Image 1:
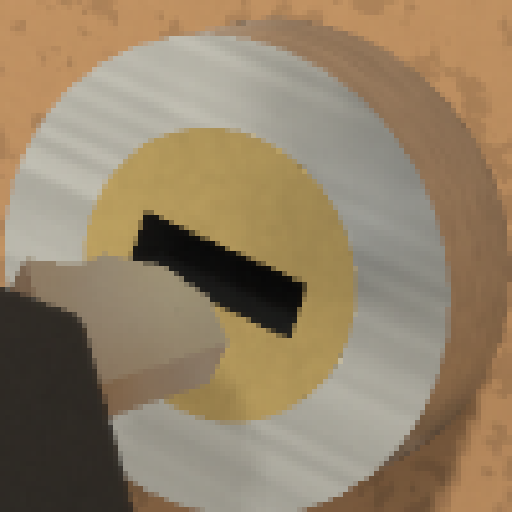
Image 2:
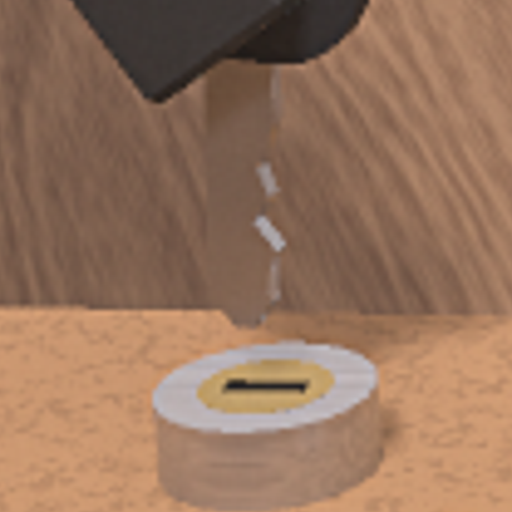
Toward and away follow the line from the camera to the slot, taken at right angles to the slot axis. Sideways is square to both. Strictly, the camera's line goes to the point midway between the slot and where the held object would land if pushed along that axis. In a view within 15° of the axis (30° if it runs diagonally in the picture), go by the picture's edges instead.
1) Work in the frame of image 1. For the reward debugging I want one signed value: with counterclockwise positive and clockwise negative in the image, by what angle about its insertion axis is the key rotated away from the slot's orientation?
-9.3°
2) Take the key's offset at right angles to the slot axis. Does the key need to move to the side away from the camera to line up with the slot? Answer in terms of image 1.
Yes
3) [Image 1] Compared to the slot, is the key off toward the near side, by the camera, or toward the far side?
Toward the near side, 1 mm.
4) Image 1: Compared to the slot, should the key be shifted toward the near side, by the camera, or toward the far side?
Toward the far side, 1 mm.
